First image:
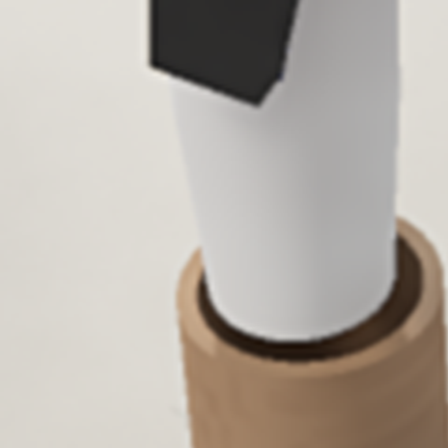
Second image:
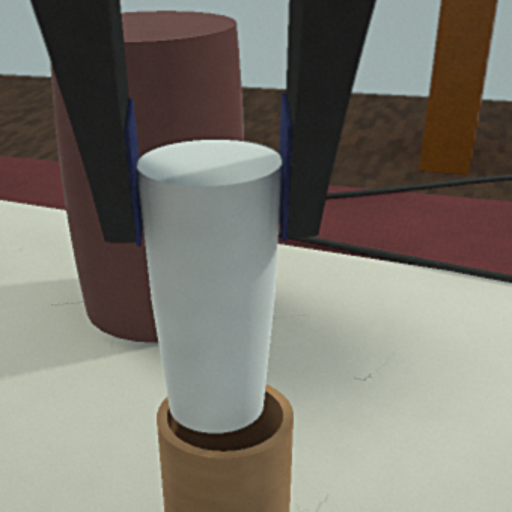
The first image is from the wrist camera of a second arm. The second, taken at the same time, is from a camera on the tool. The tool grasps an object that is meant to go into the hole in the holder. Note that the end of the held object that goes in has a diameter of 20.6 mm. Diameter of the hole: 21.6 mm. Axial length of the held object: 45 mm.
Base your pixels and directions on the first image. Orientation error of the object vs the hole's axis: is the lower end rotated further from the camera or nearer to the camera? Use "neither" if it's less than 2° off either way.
neither

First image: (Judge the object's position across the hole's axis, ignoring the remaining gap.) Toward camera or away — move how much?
1.3 mm away from the camera.

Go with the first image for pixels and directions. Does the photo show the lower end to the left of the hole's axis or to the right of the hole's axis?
left

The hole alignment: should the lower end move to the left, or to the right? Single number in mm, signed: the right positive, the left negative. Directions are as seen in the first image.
0.8
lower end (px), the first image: (301, 277)
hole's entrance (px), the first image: (311, 285)
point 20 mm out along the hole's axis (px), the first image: (298, 124)
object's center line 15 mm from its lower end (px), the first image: (292, 156)
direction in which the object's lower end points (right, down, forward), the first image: [-0.06, 0.82, 0.57]
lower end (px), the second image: (216, 404)
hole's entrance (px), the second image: (225, 414)
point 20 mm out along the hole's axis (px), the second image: (222, 319)
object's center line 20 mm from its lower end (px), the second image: (213, 307)
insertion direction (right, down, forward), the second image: [0.03, 0.83, 0.55]
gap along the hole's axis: 2.3 mm
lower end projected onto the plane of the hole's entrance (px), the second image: (216, 414)
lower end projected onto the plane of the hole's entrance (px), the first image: (303, 295)
